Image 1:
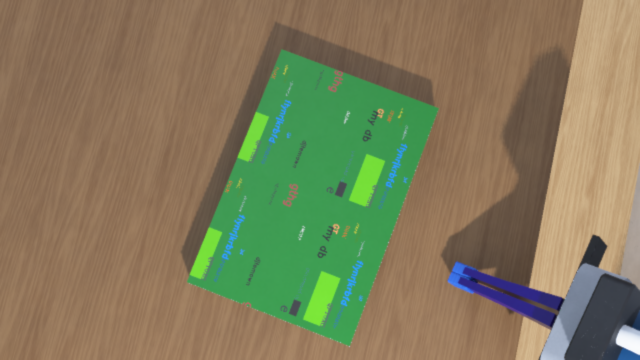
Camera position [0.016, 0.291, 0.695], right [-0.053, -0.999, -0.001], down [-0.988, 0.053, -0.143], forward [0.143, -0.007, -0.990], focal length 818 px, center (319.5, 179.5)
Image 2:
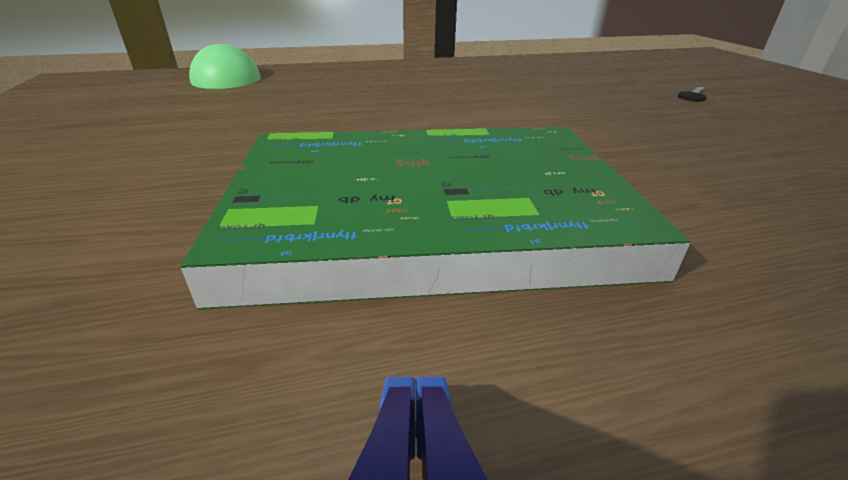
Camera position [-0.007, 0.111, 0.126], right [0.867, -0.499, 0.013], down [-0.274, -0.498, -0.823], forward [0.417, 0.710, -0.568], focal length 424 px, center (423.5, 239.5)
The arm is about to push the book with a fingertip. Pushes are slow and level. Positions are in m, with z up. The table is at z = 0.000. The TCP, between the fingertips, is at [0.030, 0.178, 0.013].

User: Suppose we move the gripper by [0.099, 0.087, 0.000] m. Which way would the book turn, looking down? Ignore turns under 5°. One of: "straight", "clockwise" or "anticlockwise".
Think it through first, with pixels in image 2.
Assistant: The push goes from [415, 403] to [496, 200].
In image 2, it goes mostly up.
The center of mass is at [429, 194].
The push's line passes right of the center of mass.
Pushing up, right of the center of mass, turns it counterclockwise.
Answer: anticlockwise
